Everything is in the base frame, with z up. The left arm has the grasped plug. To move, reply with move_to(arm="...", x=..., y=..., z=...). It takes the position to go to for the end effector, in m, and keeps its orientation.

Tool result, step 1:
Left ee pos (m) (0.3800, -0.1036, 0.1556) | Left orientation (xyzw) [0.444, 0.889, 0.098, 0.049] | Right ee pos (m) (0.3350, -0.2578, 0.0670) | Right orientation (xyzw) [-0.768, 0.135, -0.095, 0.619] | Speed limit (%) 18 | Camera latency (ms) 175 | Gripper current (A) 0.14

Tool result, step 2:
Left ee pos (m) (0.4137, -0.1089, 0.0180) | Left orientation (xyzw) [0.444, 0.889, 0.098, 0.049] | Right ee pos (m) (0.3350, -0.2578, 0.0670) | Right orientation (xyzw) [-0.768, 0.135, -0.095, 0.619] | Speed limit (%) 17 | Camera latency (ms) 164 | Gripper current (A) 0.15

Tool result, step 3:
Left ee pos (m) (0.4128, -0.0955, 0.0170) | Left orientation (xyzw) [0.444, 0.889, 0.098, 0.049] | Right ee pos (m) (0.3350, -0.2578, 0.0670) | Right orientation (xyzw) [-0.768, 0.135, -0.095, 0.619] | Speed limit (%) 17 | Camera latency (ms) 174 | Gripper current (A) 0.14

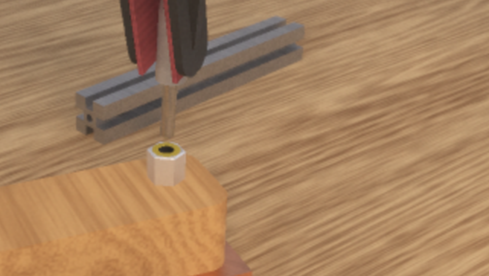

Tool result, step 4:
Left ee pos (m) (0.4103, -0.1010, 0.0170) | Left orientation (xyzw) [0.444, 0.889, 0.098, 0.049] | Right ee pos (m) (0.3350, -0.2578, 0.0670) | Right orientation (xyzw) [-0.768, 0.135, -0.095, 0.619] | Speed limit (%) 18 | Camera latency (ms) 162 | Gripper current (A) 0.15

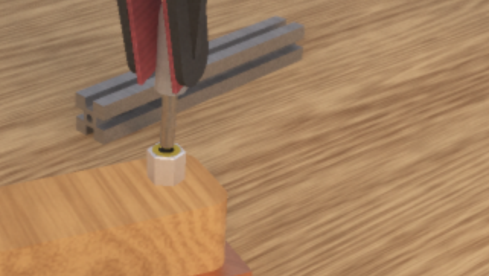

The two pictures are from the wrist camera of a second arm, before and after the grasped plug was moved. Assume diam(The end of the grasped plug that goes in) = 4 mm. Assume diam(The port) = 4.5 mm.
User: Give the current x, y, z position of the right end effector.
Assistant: (0.3350, -0.2578, 0.0670)

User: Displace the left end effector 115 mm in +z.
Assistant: move_to(arm="left", x=0.4103, y=-0.1010, z=0.1320)
